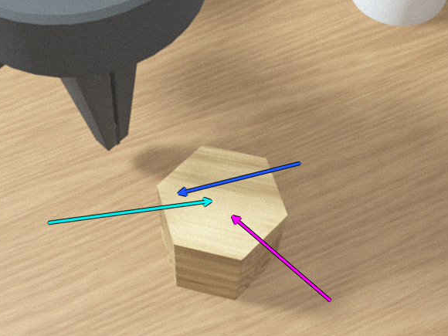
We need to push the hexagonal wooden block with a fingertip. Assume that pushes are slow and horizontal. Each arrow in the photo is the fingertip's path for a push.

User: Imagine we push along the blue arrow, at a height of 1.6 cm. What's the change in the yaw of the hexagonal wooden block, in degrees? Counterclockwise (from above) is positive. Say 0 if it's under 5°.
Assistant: 53
